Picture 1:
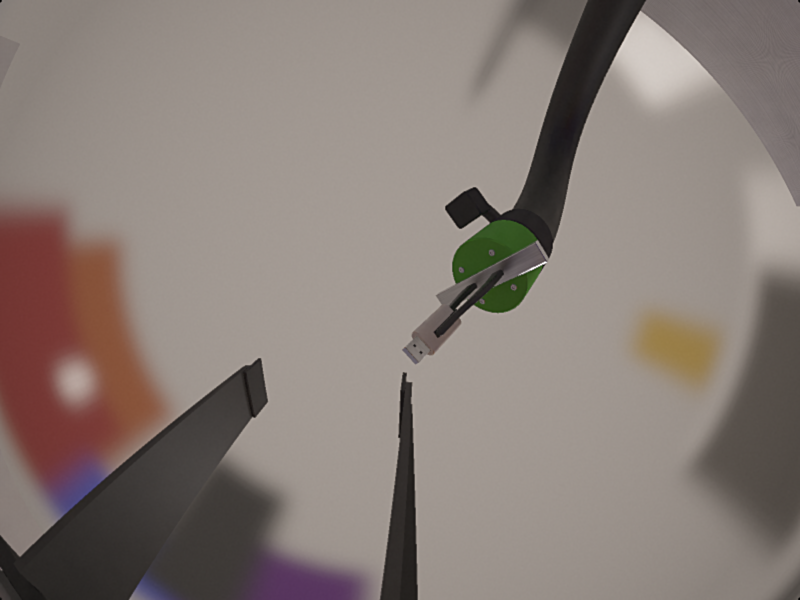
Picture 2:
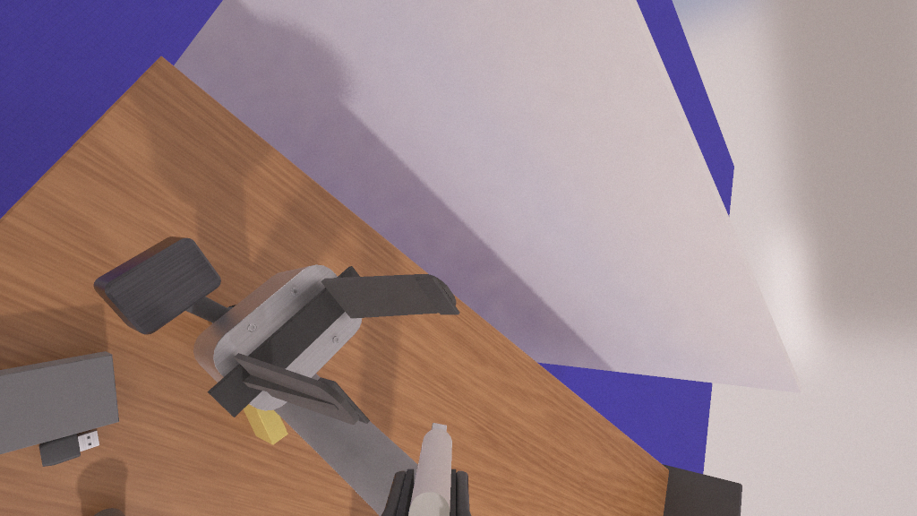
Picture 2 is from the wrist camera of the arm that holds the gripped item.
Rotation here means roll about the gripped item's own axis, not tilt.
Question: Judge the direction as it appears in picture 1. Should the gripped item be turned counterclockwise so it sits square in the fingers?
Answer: No

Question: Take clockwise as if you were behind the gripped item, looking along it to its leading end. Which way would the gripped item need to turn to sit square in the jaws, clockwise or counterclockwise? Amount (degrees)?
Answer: Counterclockwise, 11°
